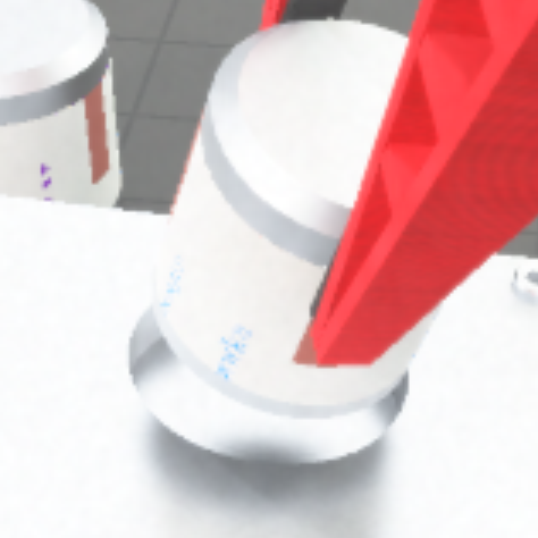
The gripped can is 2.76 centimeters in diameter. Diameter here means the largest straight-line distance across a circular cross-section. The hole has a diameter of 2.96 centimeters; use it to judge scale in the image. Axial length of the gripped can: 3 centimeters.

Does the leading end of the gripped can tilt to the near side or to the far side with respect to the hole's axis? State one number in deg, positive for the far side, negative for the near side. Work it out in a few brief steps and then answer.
Leading end at [280, 318]
20 mm back along its center line: [337, 186]
If it were straight, that would be at [306, 157]
The difference has a component of 19.1 px to the near side
At about 6.34 px/mm, that's 19.1 / 6.34 = 3.0 mm
Its back end leans asin(3.0 / 20) = 9° that way, so its leading end points to the far side
=> +9
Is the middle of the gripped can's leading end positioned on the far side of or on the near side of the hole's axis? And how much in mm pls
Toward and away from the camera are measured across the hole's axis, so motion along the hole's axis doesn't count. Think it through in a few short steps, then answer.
Leading end at [280, 318], hole at [269, 362]
Gap along the axis ≈ 6.8 mm
Pushed straight in, it lands at [272, 367]
Its miss has a component of 4.3 px to the near side
Scale that way ≈ 6.45 px/mm
Offset = 4.3 / 6.45 = 0.7 mm
=> 0.7 mm to the near side
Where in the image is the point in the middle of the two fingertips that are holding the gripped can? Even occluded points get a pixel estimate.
[310, 192]
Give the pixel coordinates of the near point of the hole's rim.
[253, 461]
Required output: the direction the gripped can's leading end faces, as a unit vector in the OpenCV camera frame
[-0.27, 0.57, 0.78]
